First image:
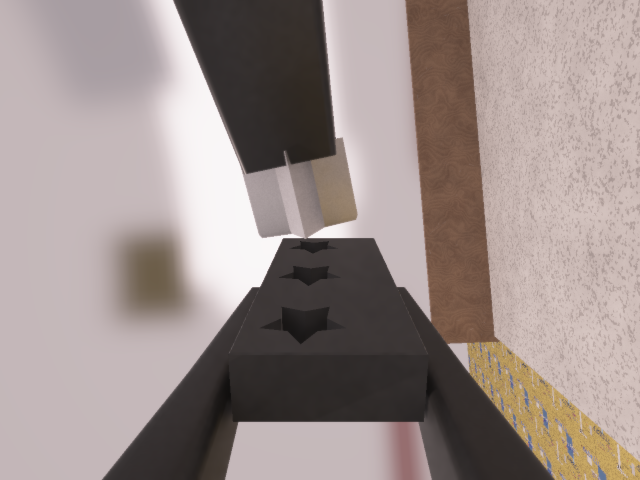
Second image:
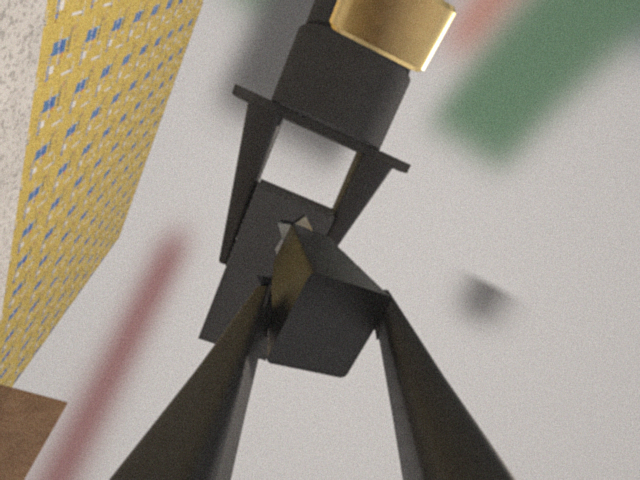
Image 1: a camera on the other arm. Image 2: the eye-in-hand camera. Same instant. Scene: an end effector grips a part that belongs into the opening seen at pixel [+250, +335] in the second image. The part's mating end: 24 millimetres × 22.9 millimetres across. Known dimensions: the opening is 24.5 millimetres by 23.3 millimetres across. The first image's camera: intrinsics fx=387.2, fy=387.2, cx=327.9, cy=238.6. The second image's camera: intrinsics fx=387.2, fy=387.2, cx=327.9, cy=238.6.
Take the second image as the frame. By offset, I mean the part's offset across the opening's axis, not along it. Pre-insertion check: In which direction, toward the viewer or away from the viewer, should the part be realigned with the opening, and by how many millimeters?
Away from the viewer, 90 mm
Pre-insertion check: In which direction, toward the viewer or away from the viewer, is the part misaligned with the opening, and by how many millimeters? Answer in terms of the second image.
Toward the viewer, 90 mm
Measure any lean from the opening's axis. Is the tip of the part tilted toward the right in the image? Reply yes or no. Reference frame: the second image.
no
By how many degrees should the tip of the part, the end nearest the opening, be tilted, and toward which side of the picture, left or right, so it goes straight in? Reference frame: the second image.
12° to the right
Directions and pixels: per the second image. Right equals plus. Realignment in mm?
-14 mm
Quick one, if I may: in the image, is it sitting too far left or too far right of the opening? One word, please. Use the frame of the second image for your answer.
right
